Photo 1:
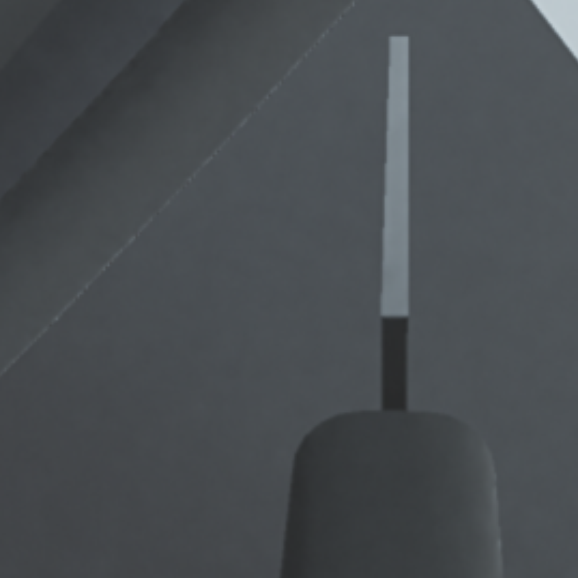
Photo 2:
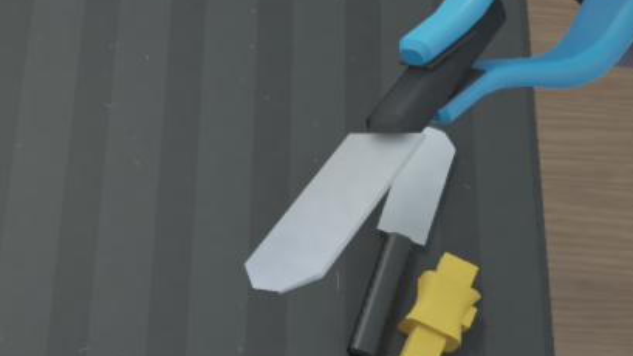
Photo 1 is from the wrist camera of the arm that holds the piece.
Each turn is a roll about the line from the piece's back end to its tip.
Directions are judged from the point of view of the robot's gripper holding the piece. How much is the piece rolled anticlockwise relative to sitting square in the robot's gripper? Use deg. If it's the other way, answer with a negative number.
-1.6
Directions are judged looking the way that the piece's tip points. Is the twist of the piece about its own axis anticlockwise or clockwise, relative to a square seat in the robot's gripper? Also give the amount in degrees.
1.6° clockwise
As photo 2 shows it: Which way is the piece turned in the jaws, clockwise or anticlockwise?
Anticlockwise
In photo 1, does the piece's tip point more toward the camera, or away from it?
Away
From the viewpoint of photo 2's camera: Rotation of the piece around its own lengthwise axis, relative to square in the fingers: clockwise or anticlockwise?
Anticlockwise
